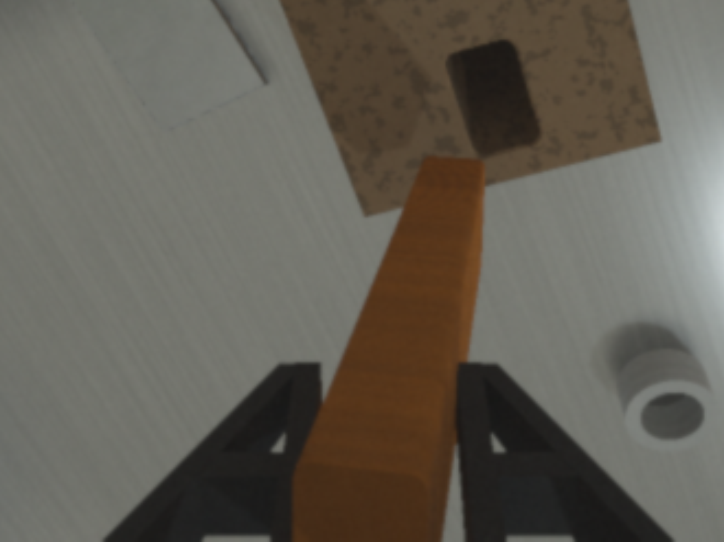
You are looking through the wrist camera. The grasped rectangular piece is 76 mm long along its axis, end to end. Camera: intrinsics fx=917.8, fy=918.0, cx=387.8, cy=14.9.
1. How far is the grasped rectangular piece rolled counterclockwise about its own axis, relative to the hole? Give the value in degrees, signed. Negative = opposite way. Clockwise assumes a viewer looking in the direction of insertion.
-18
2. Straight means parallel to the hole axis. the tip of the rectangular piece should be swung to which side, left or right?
left
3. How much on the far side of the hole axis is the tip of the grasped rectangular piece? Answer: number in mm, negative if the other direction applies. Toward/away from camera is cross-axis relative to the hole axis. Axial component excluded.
12.7
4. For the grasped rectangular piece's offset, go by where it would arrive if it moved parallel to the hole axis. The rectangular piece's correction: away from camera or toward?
Toward the camera.
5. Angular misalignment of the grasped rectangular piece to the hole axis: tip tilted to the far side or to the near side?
far side
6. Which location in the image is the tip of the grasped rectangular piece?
[451, 213]
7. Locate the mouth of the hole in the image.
[493, 99]
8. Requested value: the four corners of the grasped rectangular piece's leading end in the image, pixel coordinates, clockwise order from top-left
[422, 155], [485, 159], [481, 270], [419, 265]
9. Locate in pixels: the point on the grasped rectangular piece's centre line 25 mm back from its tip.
[434, 282]
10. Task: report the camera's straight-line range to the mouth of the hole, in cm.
14.5 cm
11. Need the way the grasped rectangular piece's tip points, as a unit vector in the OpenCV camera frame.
[0.16, -0.13, 0.98]
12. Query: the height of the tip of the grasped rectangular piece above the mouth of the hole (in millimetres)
10.9
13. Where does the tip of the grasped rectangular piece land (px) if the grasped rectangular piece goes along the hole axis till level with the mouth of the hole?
[449, 173]
